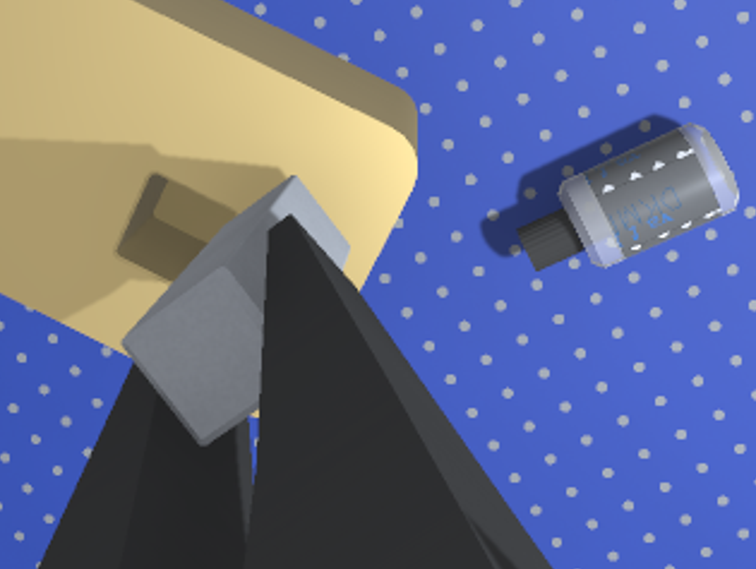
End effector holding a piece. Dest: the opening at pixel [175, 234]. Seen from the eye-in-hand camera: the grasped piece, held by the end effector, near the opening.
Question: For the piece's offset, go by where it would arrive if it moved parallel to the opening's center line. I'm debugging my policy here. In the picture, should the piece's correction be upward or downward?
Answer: Downward
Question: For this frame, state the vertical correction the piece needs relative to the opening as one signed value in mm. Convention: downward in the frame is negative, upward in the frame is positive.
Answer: -1.7 mm
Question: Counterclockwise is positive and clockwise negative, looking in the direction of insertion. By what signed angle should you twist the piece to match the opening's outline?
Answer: +27°
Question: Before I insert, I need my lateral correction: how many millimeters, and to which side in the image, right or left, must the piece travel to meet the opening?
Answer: 22.2 mm, left
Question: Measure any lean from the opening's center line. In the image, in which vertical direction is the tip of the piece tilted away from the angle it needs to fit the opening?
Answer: Down
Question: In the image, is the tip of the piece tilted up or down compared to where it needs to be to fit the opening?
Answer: down
